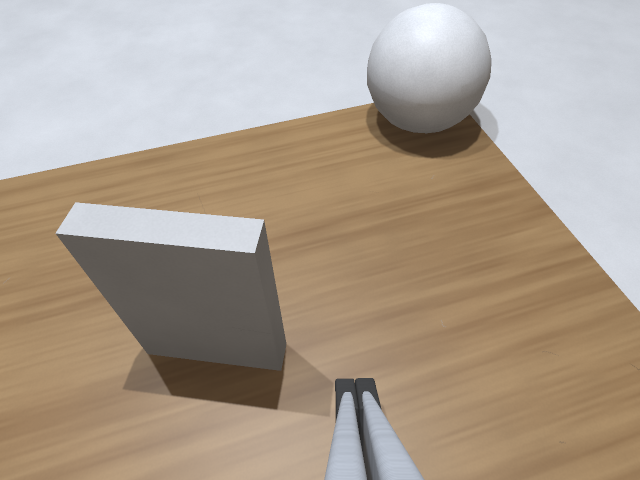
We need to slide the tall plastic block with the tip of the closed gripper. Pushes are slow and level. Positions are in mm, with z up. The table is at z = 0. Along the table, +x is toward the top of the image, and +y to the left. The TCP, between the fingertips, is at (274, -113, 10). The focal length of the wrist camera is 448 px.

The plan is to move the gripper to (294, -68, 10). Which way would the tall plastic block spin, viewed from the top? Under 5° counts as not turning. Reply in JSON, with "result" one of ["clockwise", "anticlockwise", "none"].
{"result": "anticlockwise"}

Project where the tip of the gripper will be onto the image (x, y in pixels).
(240, 354)

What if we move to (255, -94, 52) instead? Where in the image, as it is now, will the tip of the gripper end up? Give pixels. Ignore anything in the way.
(296, 423)

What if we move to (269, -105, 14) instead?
(334, 416)

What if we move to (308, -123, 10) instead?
(376, 321)

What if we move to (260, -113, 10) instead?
(356, 444)
